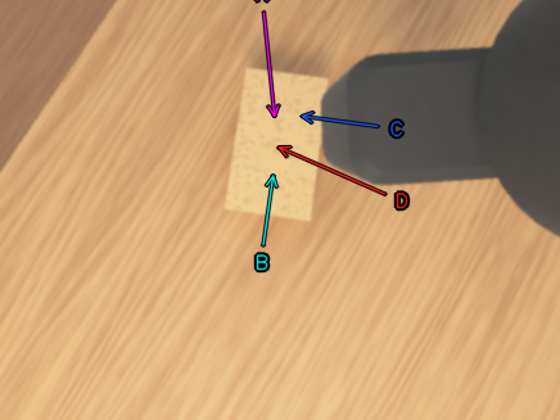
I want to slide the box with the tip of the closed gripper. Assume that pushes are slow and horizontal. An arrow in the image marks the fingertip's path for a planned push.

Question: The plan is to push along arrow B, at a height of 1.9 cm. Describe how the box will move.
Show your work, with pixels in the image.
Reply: The push goes from (263, 245) to (273, 176).
In the image, it goes mostly up.
The center of mass is at (277, 145).
The push's line passes through the center of mass.
Pushing up, through the center of mass, slides it with almost no turn.
Answer: It slides along with almost no turn.
